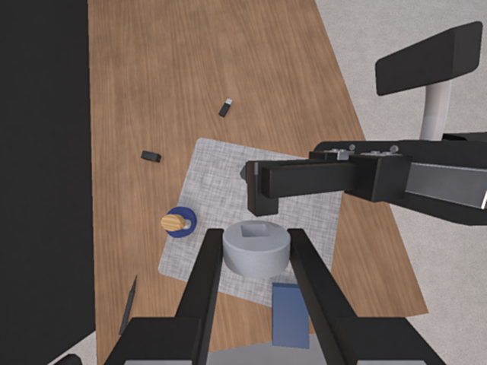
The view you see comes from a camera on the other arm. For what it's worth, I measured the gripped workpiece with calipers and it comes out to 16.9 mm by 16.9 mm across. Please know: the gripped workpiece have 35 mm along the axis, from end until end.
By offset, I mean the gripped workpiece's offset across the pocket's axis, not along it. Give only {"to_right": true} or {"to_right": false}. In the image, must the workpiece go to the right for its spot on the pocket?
{"to_right": false}
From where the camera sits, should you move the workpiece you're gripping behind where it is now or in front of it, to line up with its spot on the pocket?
In front
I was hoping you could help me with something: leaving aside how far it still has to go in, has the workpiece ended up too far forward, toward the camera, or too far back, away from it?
back
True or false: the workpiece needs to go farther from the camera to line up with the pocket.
False
